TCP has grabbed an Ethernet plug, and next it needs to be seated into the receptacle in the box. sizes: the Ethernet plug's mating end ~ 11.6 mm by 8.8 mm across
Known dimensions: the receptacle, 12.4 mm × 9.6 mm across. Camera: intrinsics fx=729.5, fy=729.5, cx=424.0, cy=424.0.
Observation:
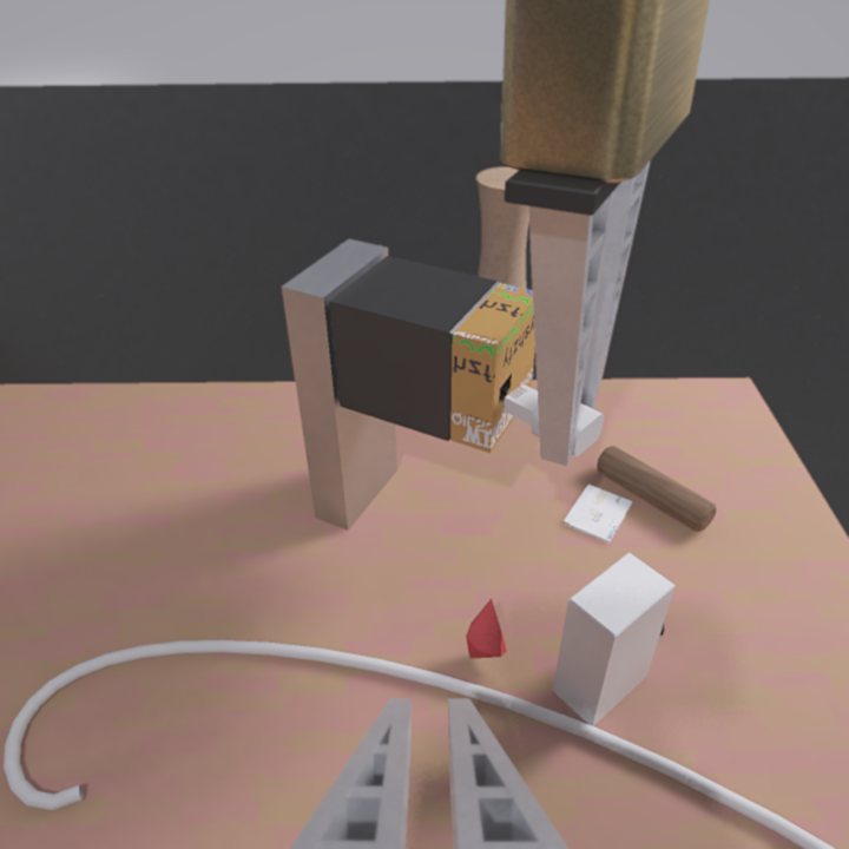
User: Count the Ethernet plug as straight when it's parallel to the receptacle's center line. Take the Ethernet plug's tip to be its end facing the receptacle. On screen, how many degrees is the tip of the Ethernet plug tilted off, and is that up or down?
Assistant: 9°, up
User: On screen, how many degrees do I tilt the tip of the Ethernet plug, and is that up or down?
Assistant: 9°, down
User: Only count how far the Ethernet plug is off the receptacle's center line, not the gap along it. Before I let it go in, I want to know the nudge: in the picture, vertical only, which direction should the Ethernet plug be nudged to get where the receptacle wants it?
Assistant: Up
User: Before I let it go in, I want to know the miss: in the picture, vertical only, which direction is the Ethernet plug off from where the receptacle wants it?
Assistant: Down
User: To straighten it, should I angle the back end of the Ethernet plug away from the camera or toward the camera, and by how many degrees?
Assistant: Away from the camera, 12 degrees
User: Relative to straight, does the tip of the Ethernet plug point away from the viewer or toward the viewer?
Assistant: away
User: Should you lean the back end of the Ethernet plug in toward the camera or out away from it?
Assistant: away
